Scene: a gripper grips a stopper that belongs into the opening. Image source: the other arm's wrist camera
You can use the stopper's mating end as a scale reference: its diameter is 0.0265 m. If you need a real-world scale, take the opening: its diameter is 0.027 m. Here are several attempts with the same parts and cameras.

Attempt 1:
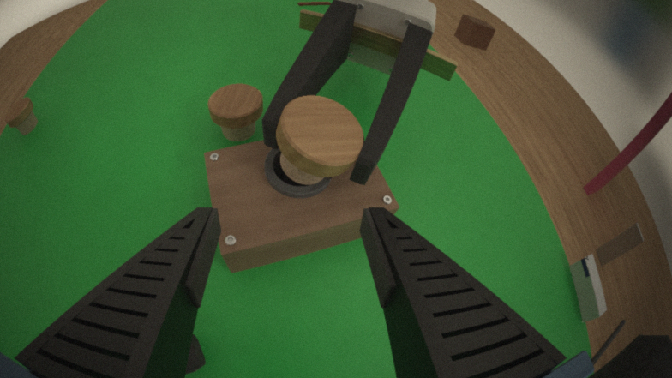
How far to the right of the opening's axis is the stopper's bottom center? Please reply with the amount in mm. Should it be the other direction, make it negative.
2.4

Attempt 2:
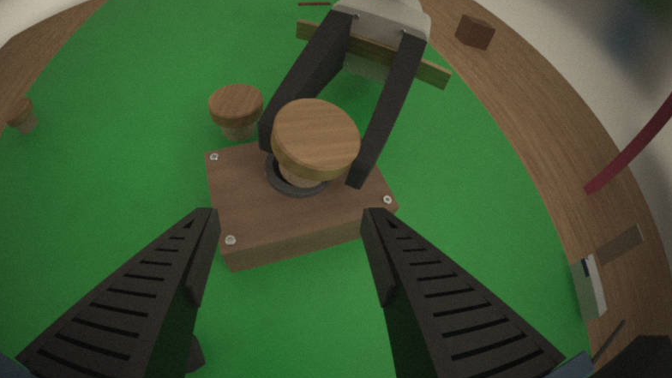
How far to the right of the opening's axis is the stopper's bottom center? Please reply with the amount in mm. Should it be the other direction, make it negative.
2.1

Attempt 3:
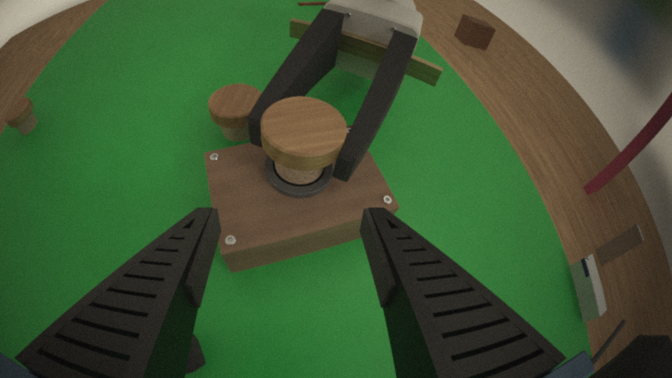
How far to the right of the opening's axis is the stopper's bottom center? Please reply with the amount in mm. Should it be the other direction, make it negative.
0.0

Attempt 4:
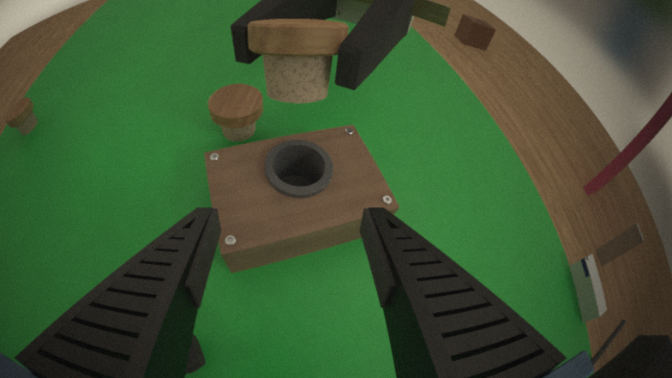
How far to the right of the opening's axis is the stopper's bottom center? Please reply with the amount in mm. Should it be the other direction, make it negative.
-4.1

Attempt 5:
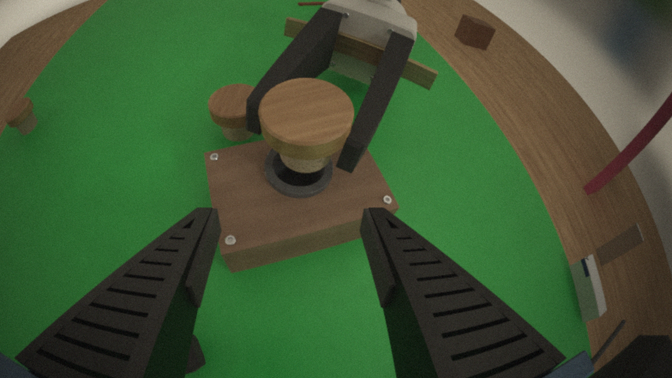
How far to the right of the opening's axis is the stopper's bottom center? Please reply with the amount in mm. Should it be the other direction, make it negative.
2.3

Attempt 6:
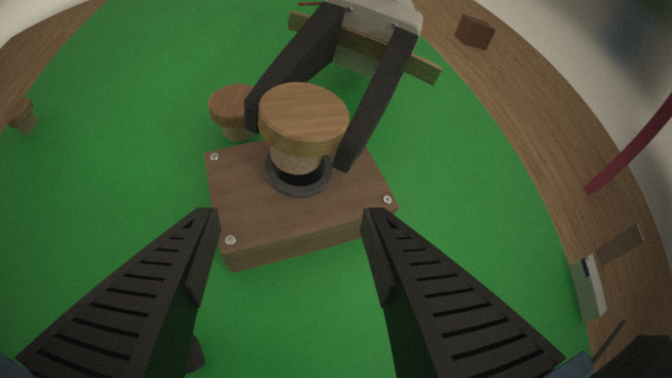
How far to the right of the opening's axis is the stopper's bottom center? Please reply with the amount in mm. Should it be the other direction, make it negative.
-2.2

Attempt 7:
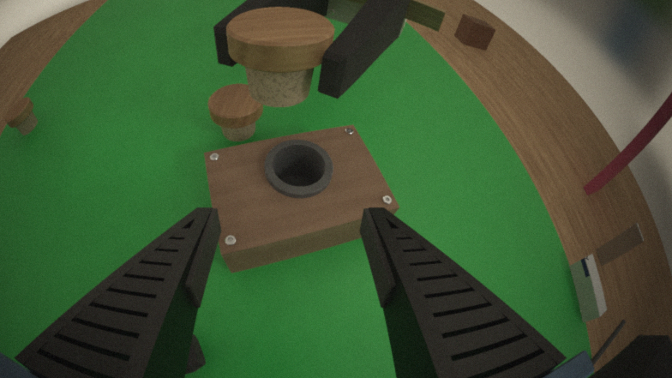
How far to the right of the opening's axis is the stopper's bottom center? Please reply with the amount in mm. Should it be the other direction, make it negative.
-11.3

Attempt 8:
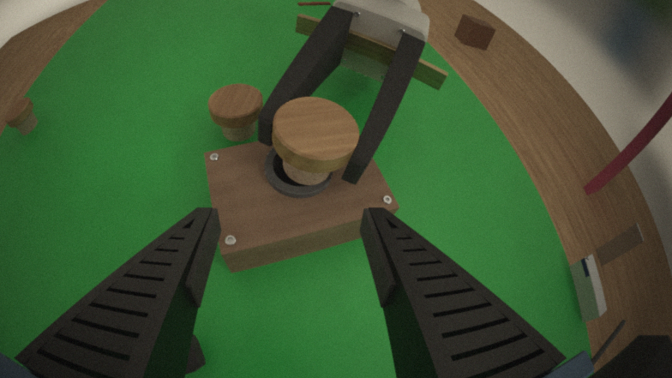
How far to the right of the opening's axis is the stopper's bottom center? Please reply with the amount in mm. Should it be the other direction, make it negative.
3.9
